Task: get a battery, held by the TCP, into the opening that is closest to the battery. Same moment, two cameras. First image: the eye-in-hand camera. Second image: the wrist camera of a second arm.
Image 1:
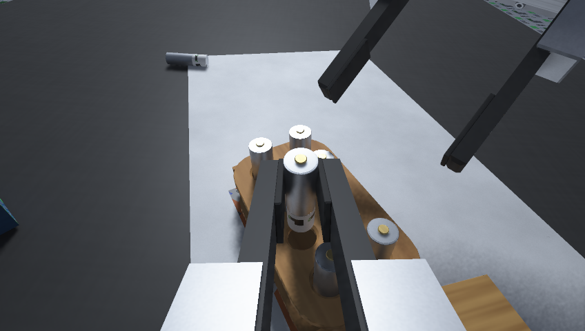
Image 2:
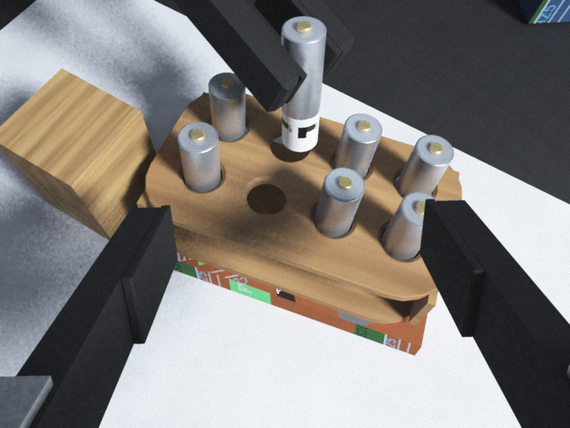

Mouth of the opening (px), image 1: (302, 235)
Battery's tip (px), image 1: (300, 220)
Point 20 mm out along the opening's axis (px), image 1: (302, 213)
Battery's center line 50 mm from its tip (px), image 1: (300, 160)
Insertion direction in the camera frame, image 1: [0.02, 0.71, 0.71]
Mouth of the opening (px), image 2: (289, 144)
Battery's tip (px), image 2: (299, 139)
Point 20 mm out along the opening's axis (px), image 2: (293, 111)
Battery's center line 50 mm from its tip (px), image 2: (303, 28)
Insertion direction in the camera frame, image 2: [-0.08, 0.50, 0.86]
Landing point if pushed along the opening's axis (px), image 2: (297, 150)
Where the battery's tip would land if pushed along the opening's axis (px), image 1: (300, 228)
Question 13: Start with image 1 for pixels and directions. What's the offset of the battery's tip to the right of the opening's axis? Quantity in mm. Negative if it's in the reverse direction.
-0.6
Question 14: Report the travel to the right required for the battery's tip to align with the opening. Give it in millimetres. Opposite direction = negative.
+0.6
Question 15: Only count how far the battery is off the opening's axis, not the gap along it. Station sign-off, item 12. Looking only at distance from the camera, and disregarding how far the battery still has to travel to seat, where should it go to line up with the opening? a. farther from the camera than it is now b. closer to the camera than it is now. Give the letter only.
b
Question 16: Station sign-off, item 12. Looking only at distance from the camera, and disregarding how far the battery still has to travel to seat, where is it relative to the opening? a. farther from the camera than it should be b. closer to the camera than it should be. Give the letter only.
a
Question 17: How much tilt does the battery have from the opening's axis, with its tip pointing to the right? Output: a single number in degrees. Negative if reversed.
0
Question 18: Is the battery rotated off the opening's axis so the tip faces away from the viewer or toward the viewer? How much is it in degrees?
Away, 6 deg
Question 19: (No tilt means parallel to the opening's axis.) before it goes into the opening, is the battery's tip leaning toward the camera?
no
